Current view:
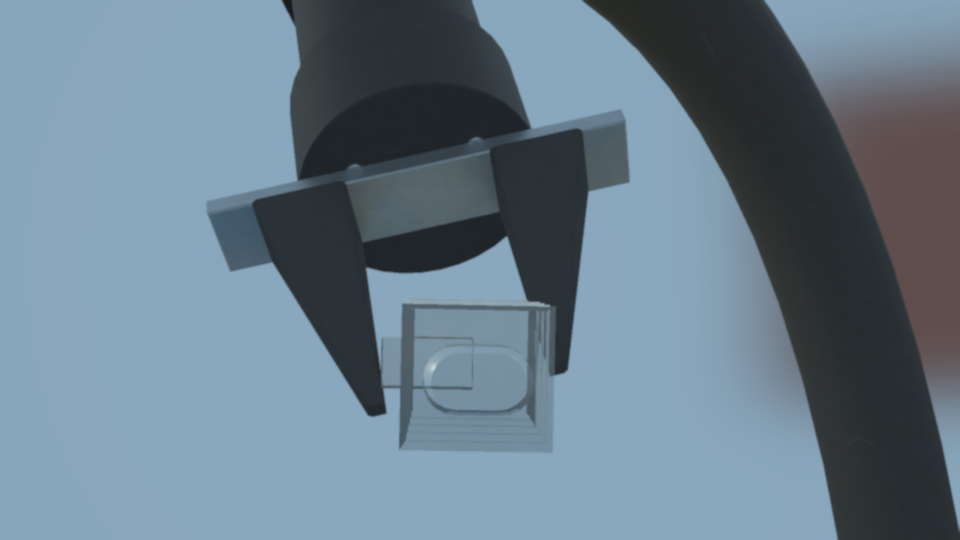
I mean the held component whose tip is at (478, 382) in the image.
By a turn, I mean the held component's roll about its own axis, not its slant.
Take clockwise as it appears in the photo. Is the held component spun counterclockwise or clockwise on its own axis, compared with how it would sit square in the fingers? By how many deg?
14° clockwise
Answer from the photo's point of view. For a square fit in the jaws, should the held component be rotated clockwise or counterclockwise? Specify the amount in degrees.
14° counterclockwise
